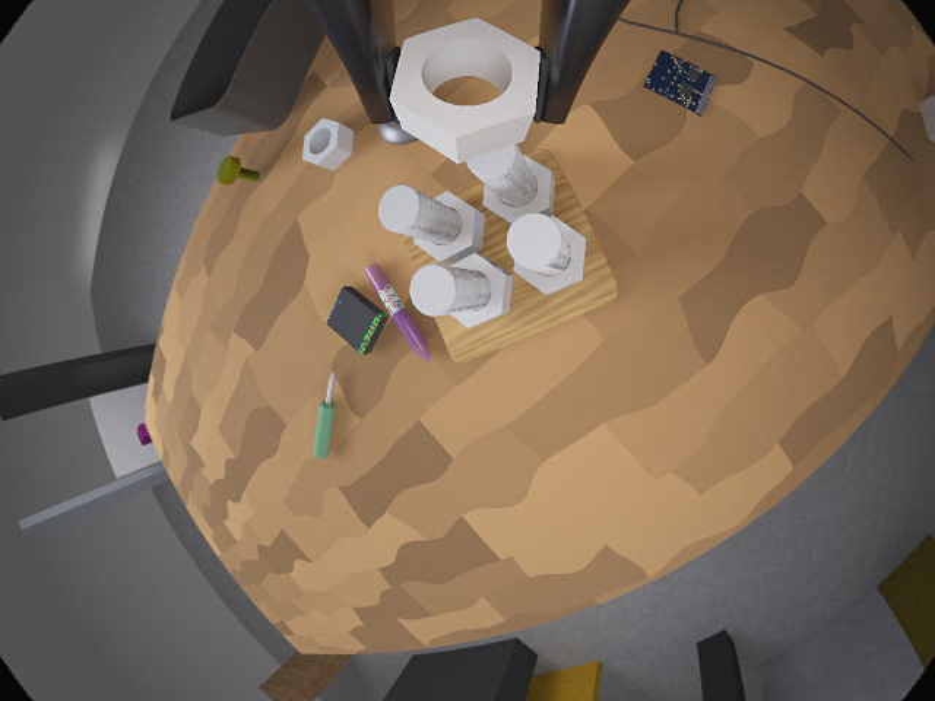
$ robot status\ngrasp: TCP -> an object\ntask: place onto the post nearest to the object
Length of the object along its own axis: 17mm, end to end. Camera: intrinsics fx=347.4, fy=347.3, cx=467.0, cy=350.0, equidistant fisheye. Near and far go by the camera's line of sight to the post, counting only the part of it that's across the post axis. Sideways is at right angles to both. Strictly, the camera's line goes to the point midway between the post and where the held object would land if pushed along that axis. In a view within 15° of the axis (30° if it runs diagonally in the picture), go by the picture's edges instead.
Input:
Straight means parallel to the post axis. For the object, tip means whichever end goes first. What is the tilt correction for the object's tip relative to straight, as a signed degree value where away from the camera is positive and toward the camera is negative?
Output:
-12°

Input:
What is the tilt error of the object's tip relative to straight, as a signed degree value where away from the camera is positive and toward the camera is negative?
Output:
+12°

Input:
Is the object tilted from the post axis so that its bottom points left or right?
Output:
Left

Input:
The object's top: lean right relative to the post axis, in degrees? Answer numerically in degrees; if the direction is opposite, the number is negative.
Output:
16
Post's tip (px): (490, 153)
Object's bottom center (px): (467, 104)
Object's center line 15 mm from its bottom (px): (466, 75)
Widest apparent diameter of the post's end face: 49 px
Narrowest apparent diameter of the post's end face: 43 px
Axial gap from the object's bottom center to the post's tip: 35 mm
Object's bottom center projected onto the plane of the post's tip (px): (500, 150)
